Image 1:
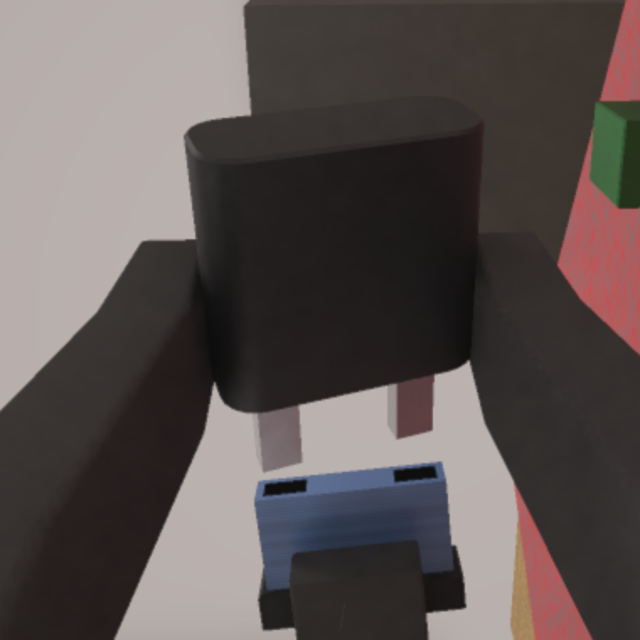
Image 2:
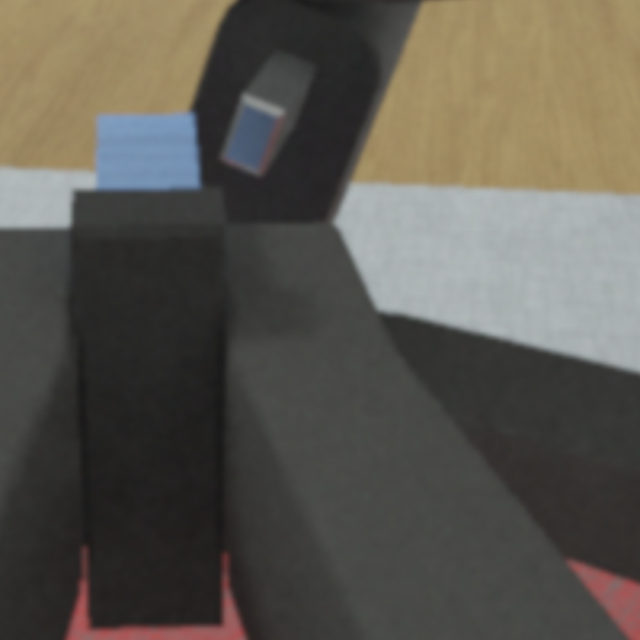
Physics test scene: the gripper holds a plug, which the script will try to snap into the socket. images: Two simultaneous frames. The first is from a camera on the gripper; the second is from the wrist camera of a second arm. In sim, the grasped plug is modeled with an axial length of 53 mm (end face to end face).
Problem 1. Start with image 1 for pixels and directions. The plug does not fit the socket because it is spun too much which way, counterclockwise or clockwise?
counterclockwise
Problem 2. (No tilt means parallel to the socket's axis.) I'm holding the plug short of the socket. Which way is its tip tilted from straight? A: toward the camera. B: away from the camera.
B
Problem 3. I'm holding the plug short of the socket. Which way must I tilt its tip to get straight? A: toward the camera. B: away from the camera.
A
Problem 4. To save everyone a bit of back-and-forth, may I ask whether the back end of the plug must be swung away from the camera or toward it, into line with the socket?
Away
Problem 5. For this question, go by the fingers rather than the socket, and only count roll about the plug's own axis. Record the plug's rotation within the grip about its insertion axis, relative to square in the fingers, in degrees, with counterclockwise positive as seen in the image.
+18°
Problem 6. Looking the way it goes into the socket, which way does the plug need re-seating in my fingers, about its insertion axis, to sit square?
Clockwise
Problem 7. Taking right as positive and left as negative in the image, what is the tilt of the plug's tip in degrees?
-4°
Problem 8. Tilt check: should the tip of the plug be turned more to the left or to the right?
right
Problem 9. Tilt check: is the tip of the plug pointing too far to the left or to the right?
left
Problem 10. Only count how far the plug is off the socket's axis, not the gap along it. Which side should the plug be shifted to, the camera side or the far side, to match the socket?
The far side, 5.7 mm.
